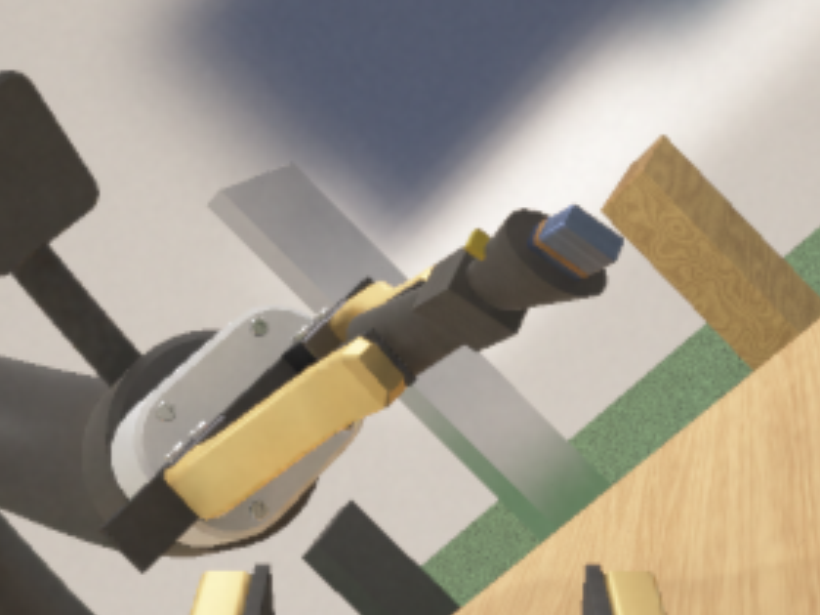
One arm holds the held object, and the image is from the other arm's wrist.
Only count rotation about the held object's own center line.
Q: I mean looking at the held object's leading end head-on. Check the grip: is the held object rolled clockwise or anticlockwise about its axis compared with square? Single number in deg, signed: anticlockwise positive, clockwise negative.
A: 17

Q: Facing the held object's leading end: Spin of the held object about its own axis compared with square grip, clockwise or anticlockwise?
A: Anticlockwise

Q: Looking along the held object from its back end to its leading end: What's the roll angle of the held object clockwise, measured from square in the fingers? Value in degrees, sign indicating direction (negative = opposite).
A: 17

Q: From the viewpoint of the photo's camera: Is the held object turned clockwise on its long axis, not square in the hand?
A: No
